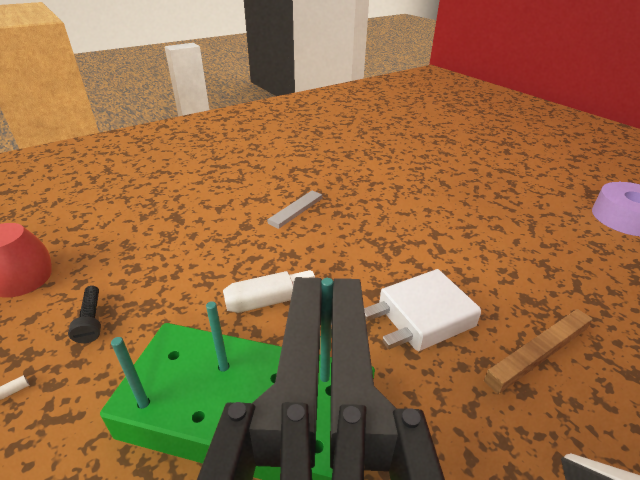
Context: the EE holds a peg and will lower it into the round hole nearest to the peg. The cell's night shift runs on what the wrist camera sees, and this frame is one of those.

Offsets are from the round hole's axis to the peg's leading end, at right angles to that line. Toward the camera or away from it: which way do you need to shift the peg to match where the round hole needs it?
Toward
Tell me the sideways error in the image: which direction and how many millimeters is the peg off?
Left, 3.1 mm
